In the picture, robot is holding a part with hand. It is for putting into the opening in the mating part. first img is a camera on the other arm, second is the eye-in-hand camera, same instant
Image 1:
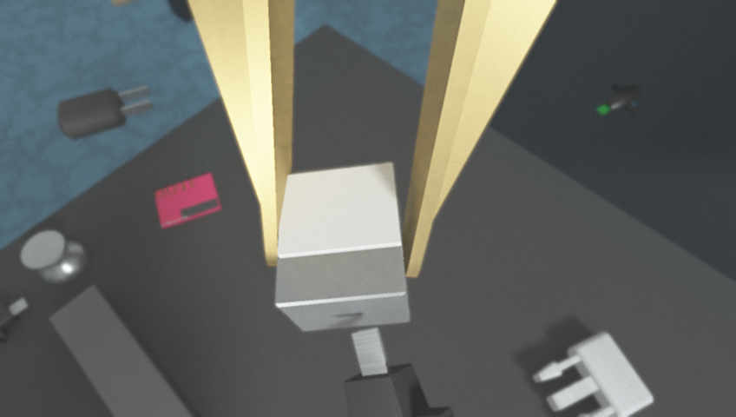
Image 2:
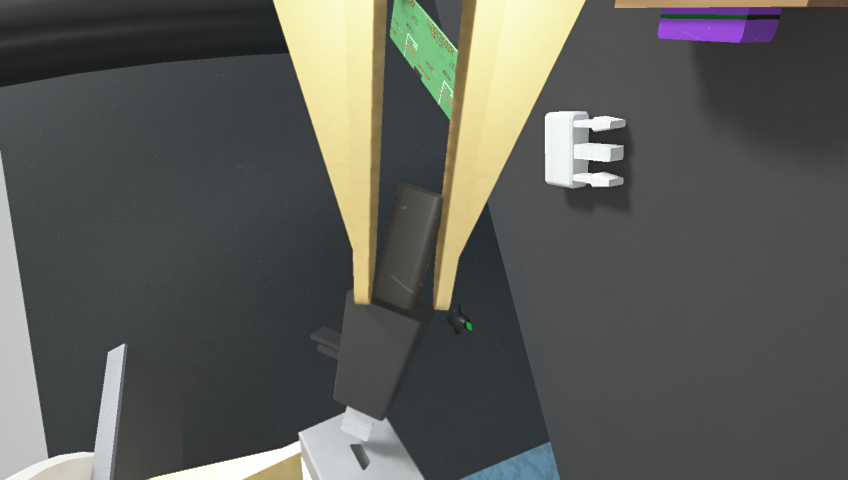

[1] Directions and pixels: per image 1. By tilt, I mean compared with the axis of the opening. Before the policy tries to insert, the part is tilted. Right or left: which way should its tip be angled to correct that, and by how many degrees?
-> Right, 12.9 degrees
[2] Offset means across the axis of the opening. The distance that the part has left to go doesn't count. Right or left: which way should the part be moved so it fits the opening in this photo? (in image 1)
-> left
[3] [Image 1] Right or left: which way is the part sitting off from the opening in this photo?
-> right
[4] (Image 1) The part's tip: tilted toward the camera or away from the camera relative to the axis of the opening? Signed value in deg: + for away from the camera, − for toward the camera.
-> -19.0
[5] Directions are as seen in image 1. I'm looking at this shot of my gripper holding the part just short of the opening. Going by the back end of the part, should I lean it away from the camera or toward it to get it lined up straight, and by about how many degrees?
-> Toward the camera, 19.0°
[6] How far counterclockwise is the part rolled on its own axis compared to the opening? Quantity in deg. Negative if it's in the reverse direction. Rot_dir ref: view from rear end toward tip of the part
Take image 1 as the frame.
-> 36.6
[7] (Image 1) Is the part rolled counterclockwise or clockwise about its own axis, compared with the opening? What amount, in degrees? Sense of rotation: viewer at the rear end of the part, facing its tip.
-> counterclockwise, 36.6 degrees
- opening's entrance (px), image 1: (348, 315)
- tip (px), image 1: (366, 330)
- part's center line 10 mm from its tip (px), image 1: (383, 393)
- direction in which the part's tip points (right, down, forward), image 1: [-0.27, -0.95, 0.17]
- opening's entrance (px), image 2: (360, 455)
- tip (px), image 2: (355, 433)
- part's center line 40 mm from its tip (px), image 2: (414, 222)
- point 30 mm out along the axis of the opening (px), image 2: (361, 334)
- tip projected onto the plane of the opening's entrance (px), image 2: (355, 442)
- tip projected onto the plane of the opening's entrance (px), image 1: (365, 314)
